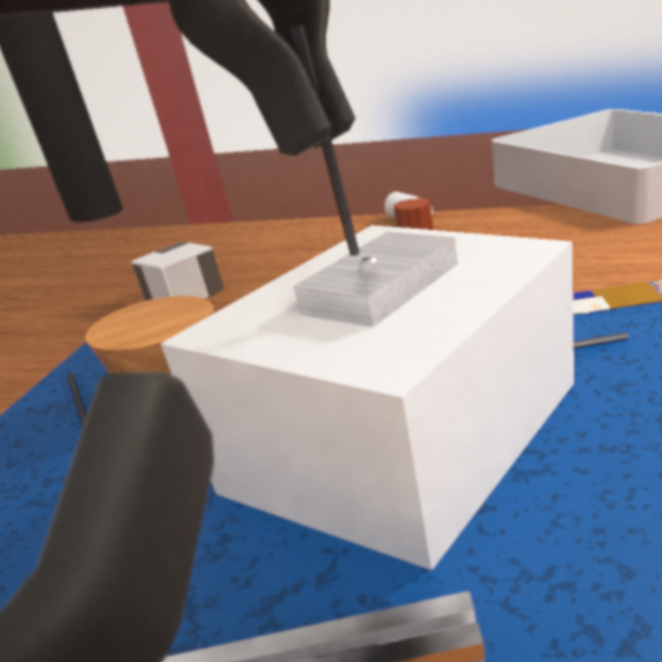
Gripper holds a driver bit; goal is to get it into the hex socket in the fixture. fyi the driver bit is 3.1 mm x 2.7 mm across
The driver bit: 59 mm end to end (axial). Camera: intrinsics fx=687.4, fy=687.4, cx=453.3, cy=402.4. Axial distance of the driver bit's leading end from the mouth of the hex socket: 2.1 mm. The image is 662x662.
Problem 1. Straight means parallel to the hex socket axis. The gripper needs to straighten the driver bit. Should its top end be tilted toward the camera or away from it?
away

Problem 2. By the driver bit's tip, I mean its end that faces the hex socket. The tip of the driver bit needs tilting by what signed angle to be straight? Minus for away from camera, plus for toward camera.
+3°

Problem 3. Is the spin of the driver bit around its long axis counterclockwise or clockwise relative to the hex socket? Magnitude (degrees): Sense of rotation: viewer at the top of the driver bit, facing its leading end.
Can't tell exactly from this view: somewhere between 72° clockwise and 7° clockwise. I'd look again from closer, or from another side.

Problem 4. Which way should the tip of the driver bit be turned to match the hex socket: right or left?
Left

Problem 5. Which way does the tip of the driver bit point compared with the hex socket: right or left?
Right

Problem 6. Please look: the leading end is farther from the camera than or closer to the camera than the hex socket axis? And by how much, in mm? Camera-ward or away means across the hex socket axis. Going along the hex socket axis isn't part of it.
0.8 mm closer
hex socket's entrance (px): [366, 258]
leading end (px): [354, 254]
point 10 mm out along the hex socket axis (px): [360, 225]
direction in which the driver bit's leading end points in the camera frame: [0.15, 0.80, 0.57]
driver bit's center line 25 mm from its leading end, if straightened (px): [338, 166]
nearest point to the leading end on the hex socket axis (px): [365, 251]
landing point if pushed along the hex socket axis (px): [356, 261]
